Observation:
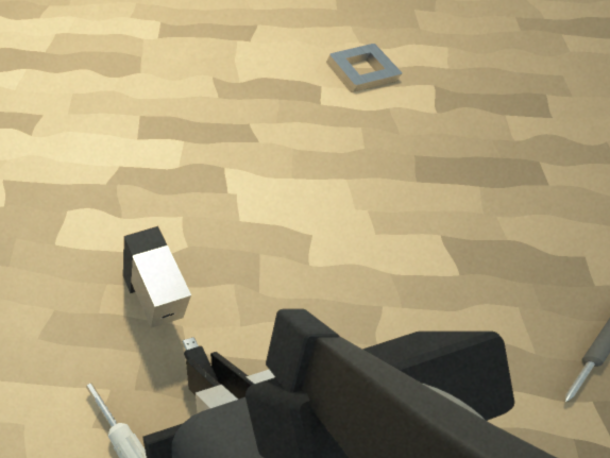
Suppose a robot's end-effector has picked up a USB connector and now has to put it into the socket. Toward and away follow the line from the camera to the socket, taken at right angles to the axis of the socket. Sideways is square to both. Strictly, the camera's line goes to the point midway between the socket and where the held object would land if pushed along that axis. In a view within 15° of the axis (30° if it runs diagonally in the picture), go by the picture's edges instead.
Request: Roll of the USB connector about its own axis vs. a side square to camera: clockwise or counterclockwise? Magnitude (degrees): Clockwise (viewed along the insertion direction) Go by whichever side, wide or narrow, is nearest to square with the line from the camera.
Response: Hard to tell from this view: somewhere between 48.0° clockwise and 12.0° clockwise. I'd look again from closer, or from another side.

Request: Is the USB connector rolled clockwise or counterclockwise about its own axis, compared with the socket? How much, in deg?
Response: Can't tell exactly from this view: probably between 10.0° clockwise and 25.0° counterclockwise. I'd look again from closer, or from another side.

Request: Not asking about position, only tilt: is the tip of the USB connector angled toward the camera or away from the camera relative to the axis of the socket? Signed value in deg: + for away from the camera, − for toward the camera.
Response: 0.0

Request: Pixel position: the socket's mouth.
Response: [167, 315]

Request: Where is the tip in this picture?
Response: [187, 339]

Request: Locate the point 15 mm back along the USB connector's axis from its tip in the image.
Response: [198, 361]

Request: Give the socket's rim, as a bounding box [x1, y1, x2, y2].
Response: [161, 312, 174, 318]

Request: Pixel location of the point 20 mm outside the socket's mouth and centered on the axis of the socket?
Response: [180, 343]

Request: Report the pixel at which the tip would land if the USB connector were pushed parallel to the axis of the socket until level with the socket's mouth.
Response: [176, 313]

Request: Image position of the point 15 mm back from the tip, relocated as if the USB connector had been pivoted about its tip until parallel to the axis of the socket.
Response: [198, 361]

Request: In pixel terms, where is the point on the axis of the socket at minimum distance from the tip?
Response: [179, 341]
